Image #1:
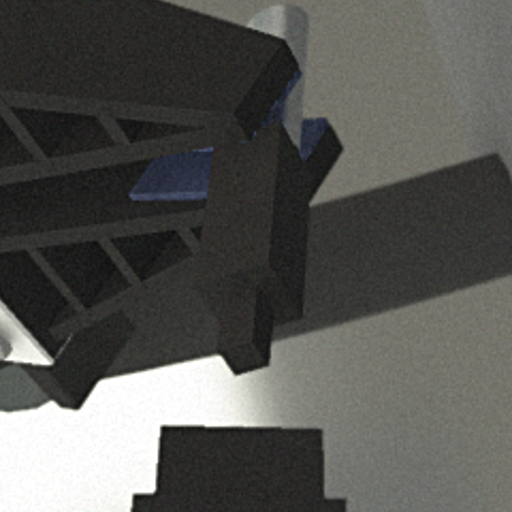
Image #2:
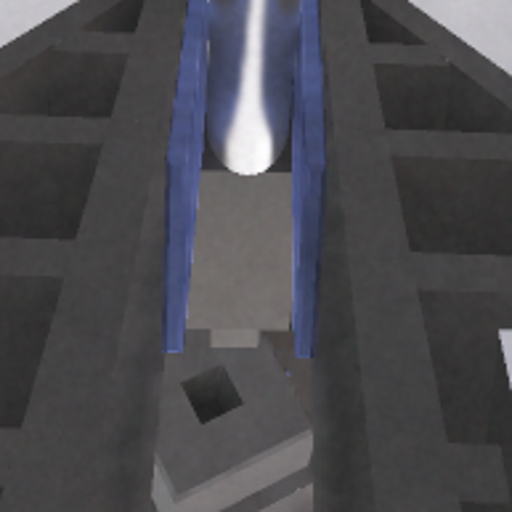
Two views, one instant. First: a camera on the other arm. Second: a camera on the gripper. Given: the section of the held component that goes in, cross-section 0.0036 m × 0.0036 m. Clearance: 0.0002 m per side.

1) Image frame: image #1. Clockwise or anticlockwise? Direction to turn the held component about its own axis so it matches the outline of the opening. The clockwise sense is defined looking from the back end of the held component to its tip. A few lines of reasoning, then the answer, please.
Across its tip, its midline runs from [225, 364] to [261, 353]
Matched to the opening, that would run from [223, 357] to [263, 360]
So it's rolled about 28° clockwise
Answer: anticlockwise
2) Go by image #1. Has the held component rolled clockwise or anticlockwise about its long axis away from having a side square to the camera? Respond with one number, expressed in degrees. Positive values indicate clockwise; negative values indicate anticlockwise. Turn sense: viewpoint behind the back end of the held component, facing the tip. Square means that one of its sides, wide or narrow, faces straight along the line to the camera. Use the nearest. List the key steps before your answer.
Across its tip, its midline runs from [225, 364] to [261, 353]
Square to the camera, that would run from [223, 357] to [263, 361]
So it's rolled about 31° clockwise
Answer: 31
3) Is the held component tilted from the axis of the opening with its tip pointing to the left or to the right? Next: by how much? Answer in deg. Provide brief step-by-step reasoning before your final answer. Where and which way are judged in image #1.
Tip at [243, 359]
50 mm back along its center line: [275, 45]
If it were straight, that would be at [251, 34]
The difference has a component of 23.5 px to the right
At about 8.8 px/mm, that's 23.5 / 8.8 = 2.7 mm
Its back end leans asin(2.7 / 50) = 3° that way, so its tip points to the left
Answer: 3° left
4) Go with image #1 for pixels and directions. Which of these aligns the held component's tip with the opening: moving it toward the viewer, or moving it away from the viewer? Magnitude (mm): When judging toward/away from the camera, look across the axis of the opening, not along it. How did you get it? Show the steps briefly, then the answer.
Image #1: tip at [243, 359], opening at [240, 472]
Image #2: tip at [234, 326], opening at [212, 393]
Let g be the gap along the axis, d the offset away from image #1's camera, and s the offset to the right in image #1
s ≈ 0.0 mm
In image #1 it looks 10.1 mm out along the axis: 0.79 g - 0.61 d = 10.1
In image #2 it looks 0.8 mm across the axis (right is positive): -0.81 d - 0.59 s = 0.8
Solving: g = 12.0 mm, d = -1.0 mm
Answer: 1.0 mm away
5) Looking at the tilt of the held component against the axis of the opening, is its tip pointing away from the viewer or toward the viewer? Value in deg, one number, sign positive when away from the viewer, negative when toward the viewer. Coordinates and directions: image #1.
-1
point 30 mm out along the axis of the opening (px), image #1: [246, 232]
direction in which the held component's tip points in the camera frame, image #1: [-0.07, 0.79, -0.61]
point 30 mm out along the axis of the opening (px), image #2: [241, 220]
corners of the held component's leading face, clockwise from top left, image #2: [211, 304], [257, 305], [257, 348], [210, 348]
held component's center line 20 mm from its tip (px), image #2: [242, 190]
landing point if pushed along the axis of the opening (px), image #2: [223, 388]
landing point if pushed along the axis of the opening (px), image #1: [240, 465]
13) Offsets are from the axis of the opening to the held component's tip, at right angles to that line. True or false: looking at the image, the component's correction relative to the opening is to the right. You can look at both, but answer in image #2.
False
